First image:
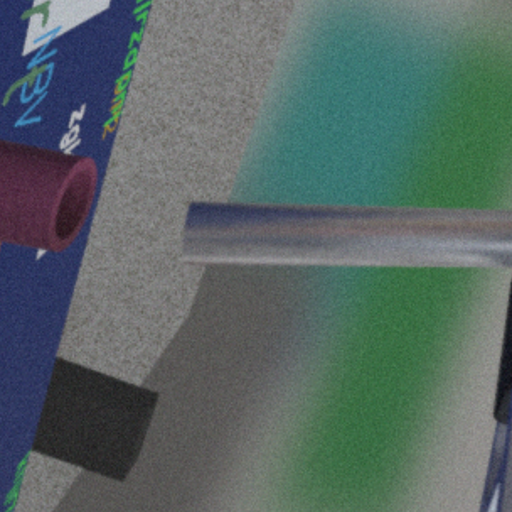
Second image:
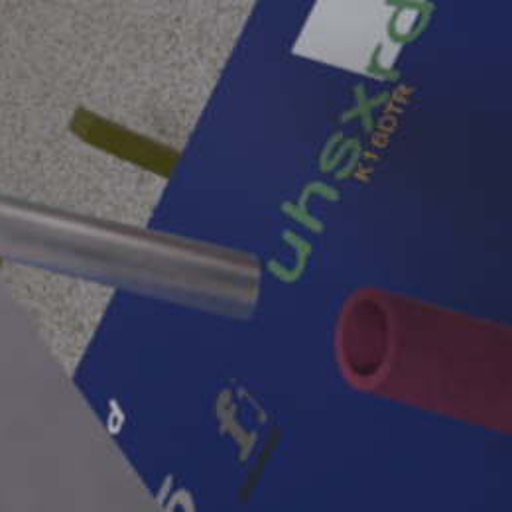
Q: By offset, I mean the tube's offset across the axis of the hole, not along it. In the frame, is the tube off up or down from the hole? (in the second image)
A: up

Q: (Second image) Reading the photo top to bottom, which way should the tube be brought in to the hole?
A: Toward the bottom

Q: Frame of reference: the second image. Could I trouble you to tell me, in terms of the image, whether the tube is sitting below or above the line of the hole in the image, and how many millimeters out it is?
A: Above, 1.7 mm

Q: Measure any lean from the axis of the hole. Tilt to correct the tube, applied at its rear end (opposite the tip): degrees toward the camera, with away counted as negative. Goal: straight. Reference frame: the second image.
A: 11.0°

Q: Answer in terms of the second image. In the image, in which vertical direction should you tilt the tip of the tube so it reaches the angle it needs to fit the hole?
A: Down

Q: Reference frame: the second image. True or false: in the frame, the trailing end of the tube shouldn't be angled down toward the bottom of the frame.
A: True

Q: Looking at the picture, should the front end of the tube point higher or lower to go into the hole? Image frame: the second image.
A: lower
